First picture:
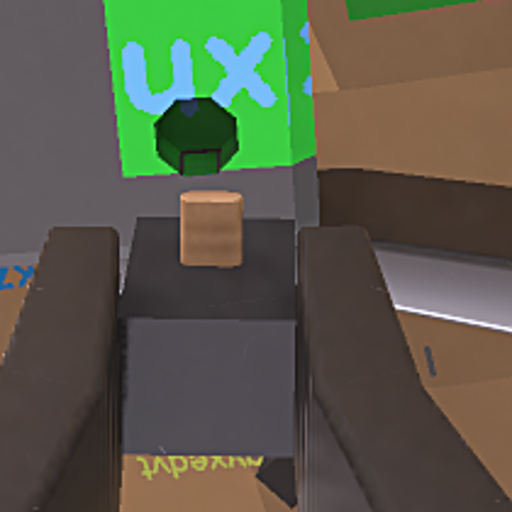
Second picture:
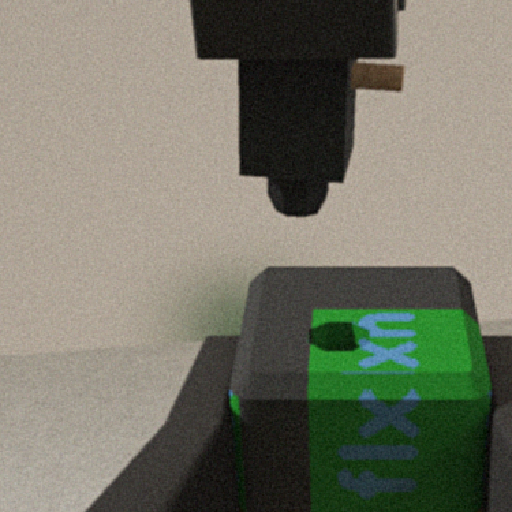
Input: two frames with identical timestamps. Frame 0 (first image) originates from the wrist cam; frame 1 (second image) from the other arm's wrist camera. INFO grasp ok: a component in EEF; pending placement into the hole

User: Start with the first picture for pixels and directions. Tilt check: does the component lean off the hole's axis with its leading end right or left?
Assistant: right
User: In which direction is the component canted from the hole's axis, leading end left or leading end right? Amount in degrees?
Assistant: right, 1.6°
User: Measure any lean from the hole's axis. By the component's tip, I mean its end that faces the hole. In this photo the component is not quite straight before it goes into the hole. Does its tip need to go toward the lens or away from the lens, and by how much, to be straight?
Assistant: Toward the lens, 2.6°
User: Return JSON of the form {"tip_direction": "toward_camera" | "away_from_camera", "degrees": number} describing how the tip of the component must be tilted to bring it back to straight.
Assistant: {"tip_direction": "toward_camera", "degrees": 2.6}
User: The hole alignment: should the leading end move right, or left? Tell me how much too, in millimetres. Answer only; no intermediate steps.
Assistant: left, 2.3 mm
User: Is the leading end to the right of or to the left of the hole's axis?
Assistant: right
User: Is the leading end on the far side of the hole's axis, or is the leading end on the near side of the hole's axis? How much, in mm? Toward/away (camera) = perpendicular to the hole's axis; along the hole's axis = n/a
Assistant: far side, 4.2 mm
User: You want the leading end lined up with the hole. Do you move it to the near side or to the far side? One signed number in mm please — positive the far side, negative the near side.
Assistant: -4.2
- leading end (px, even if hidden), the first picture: [218, 255]
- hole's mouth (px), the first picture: [196, 137]
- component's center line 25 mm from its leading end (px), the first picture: [207, 377]
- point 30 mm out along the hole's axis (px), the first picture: [190, 270]
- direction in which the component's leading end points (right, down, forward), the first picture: [0.02, -0.42, 0.91]
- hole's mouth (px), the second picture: [339, 336]
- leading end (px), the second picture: [297, 209]
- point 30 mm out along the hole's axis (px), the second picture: [336, 94]
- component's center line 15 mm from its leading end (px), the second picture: [300, 76]
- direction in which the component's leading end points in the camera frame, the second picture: [-0.05, 0.86, 0.52]
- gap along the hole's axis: 17.4 mm
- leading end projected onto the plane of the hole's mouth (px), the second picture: [302, 343]
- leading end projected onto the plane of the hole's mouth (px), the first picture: [219, 180]
